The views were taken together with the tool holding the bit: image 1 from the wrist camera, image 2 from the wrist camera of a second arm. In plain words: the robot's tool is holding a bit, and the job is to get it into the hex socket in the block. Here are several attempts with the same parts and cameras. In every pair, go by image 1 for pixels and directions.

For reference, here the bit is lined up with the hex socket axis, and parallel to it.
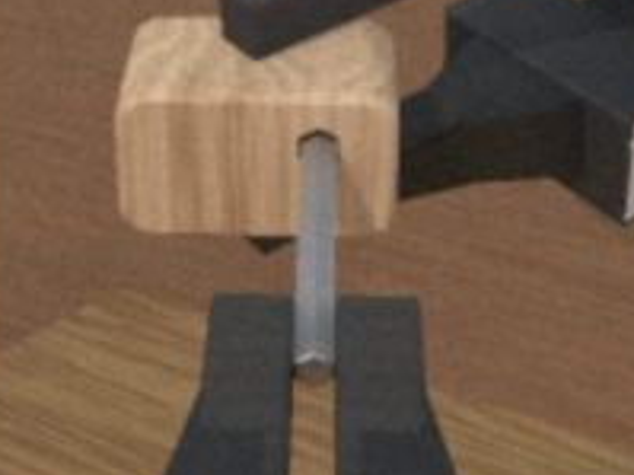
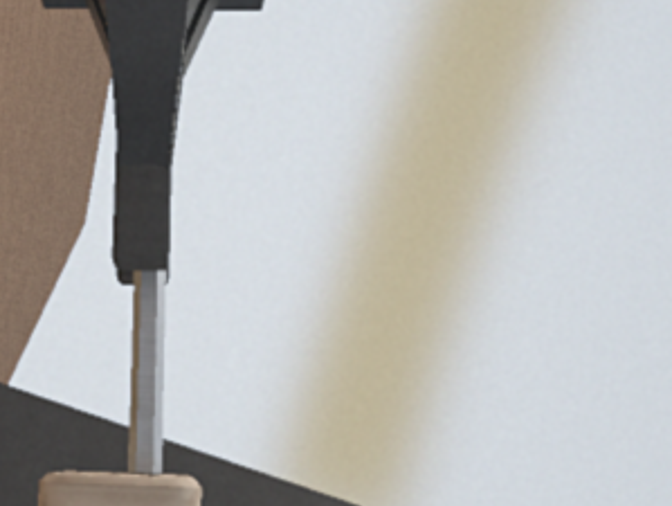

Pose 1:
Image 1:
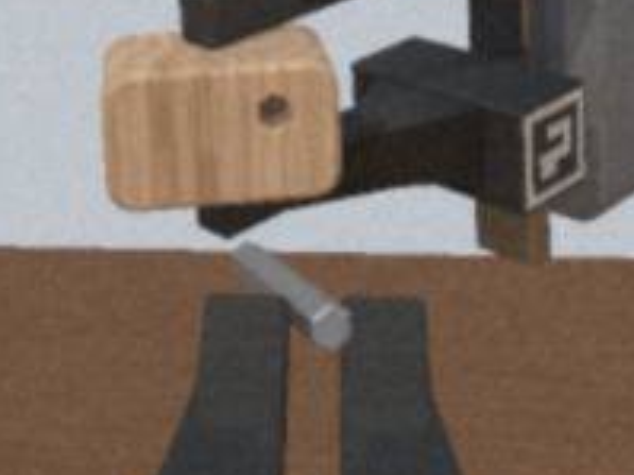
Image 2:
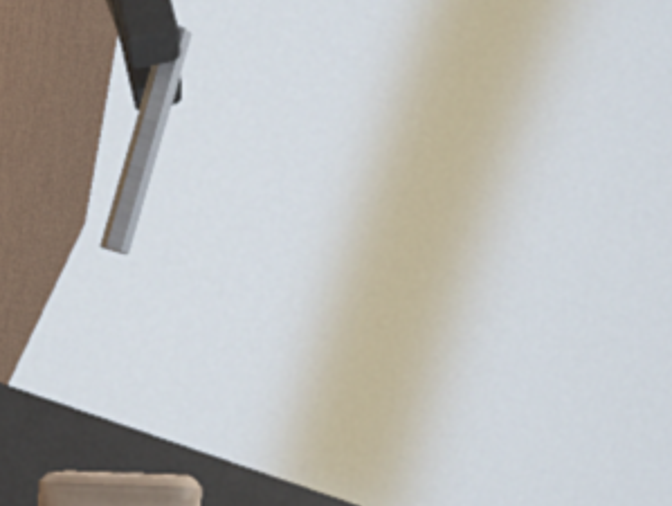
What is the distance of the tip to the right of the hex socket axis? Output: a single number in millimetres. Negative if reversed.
-6.7

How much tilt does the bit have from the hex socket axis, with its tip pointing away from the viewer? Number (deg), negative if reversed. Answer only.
+13

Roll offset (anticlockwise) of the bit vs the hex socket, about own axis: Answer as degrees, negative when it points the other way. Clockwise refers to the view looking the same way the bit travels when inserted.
+2
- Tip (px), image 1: (247, 258)

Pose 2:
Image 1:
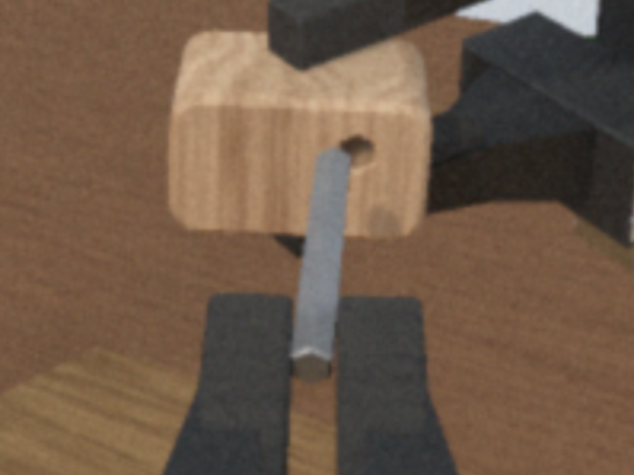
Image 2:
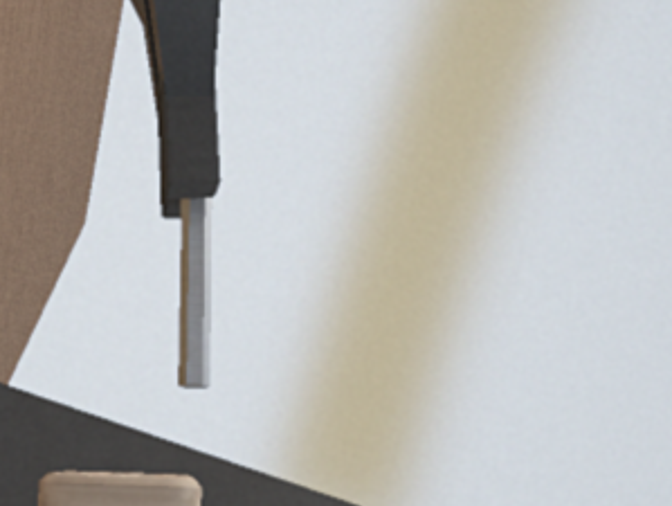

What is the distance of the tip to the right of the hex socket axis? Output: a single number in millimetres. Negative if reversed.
-2.6

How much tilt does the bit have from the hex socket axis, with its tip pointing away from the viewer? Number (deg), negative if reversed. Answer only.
0

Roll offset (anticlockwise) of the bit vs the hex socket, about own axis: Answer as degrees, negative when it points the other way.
+2
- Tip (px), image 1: (333, 162)
